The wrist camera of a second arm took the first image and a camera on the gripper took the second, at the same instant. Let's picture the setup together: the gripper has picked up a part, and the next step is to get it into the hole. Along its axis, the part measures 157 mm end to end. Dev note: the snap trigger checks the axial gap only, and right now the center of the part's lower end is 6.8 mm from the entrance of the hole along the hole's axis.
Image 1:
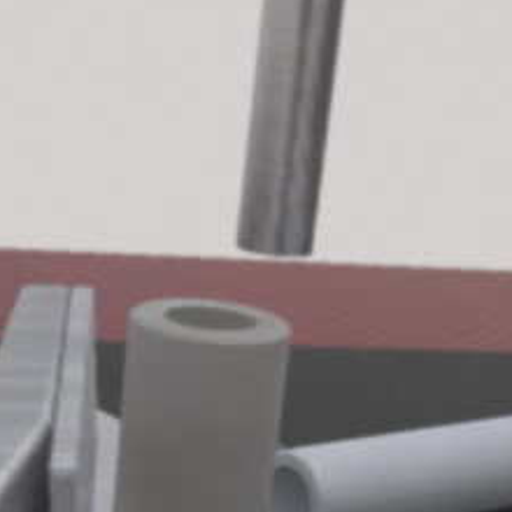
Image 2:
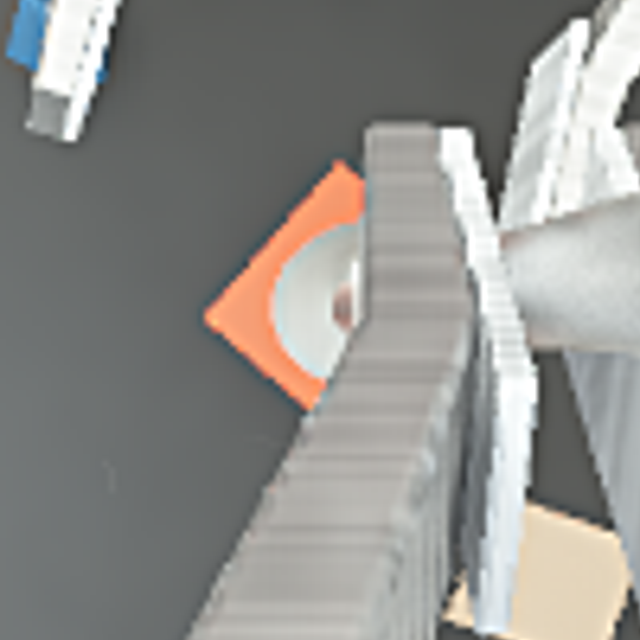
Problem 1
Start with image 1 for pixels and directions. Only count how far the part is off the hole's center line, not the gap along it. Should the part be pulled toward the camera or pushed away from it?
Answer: pulled
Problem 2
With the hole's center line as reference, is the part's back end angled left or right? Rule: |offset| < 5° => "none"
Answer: none
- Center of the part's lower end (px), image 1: [273, 248]
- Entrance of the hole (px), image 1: [210, 318]
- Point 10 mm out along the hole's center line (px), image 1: [221, 215]
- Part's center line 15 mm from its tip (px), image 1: [292, 92]
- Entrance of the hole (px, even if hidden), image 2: [408, 299]
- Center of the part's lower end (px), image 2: [363, 308]
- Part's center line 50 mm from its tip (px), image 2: [413, 301]
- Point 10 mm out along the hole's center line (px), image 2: [418, 297]
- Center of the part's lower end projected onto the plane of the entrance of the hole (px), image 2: [358, 308]
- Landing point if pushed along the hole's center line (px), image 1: [265, 316]
